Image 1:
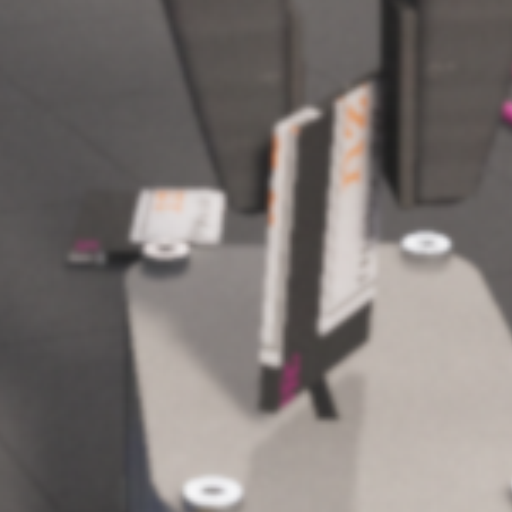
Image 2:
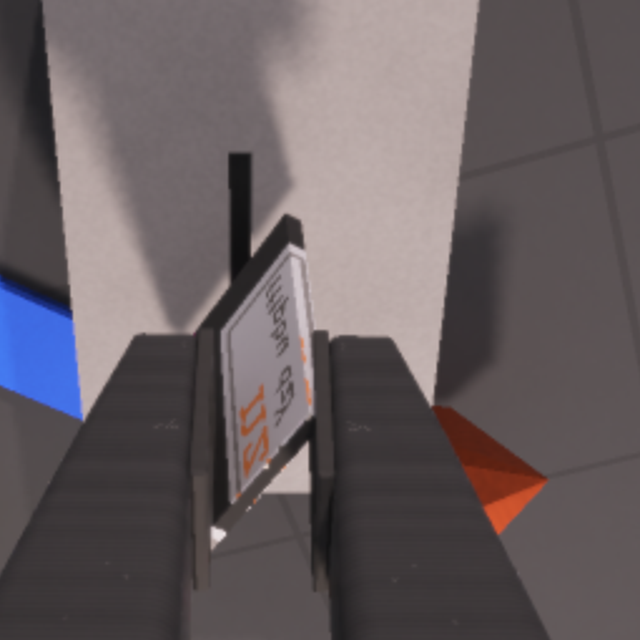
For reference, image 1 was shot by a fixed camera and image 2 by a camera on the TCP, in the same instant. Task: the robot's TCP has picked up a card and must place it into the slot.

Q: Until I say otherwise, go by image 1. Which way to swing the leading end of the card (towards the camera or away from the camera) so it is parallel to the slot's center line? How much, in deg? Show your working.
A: Leading end at [315, 376]
30 mm back along its center line: [335, 115]
If it were straight, that would be at [324, 112]
The difference has a component of 1.7 px towards the camera
At about 2.71 px/mm, that's 1.7 / 2.71 = 0.6 mm
Its back end leans asin(0.6 / 30) = 1° that way, so its leading end points away from the camera
Answer: 1 degree towards

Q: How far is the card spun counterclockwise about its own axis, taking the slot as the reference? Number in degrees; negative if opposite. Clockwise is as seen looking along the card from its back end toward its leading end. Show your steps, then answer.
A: Across its leading end, its midline runs from [306, 373] to [324, 378]
Matched to the slot, that would run from [305, 375] to [325, 376]
So it's rolled about 32° clockwise
Answer: -32

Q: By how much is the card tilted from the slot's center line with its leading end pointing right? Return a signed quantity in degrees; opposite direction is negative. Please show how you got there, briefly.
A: Leading end at [315, 376]
30 mm back along its center line: [335, 115]
If it were straight, that would be at [324, 112]
The difference has a component of 11.2 px right
At about 9.67 px/mm, that's 11.2 / 9.67 = 1.2 mm
Its back end leans asin(1.2 / 30) = 2° that way, so its leading end points left
Answer: -2

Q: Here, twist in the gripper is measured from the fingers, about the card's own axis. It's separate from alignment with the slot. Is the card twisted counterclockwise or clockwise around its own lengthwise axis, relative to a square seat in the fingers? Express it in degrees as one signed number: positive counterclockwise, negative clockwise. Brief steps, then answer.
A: Across its leading end, its midline runs from [306, 373] to [324, 378]
Square in the fingers, that would run from [305, 375] to [325, 376]
So it's rolled about 32° clockwise
Answer: -32

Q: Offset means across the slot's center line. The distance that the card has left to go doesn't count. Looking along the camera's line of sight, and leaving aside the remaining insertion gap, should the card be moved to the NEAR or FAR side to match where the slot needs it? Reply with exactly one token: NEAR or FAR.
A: FAR
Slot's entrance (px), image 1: [315, 377]
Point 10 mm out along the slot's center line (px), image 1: [318, 293]
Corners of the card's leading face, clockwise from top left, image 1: [257, 411], [352, 338], [369, 342], [275, 416]
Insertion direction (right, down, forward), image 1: [0.04, 0.92, 0.40]
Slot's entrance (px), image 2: [240, 246]
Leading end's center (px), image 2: [235, 290]
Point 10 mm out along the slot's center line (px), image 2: [241, 300]
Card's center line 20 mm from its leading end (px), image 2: [244, 410]
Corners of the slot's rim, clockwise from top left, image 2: [228, 152], [251, 152], [251, 331], [230, 331]
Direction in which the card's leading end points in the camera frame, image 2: [-0.06, -0.68, 0.73]
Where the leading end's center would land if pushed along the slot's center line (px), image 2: [235, 279]
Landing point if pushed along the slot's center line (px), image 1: [314, 393]

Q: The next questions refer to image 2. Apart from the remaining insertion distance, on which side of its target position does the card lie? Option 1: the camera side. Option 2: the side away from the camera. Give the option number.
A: 2
